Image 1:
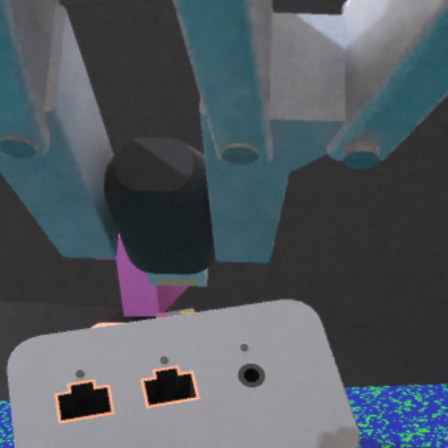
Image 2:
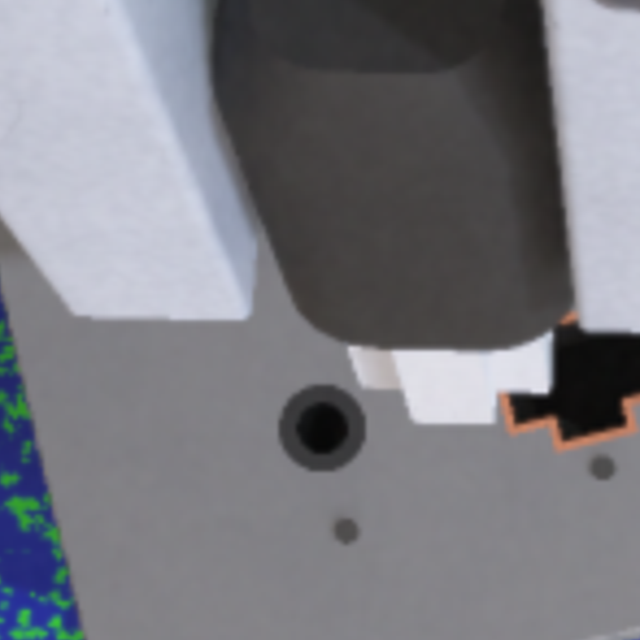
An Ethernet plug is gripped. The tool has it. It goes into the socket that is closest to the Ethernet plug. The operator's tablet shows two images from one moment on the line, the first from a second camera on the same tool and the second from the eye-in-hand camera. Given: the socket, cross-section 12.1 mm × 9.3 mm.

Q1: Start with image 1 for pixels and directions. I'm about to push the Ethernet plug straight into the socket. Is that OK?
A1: Not yet. Tilt the Ethernet plug's rear end 5.4° right and 16.1° away from the camera, pivoting on its tip. Twist it 14.5° counterclockwise, as seen from its rear end. Move the Ethernet plug 1.5 mm left and 2.4 mm towards the camera. Then slide it straight in.
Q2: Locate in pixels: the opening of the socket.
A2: (170,389)
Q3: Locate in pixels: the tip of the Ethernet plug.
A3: (179,271)
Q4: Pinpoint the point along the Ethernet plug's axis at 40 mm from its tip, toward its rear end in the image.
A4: (158,180)
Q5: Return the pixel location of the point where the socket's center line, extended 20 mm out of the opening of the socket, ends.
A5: (170,347)
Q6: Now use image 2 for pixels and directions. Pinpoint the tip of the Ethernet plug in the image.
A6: (458,342)
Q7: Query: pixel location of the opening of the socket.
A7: (578,365)
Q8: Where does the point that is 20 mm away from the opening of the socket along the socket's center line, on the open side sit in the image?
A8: (541,342)
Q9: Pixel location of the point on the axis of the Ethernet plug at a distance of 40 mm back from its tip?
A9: (389,40)
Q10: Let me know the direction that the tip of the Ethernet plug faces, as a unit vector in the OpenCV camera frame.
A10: [-0.04, 0.29, 0.96]
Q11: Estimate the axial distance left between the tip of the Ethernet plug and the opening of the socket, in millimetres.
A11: 46.0 mm
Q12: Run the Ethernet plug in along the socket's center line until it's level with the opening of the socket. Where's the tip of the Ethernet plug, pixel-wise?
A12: (560,395)
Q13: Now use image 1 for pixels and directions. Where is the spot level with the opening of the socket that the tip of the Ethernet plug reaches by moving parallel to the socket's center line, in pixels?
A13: (176,381)
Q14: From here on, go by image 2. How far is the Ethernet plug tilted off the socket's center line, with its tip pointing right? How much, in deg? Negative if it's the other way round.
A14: -4.9
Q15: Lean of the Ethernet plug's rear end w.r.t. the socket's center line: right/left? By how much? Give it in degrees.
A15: right, 4.9°
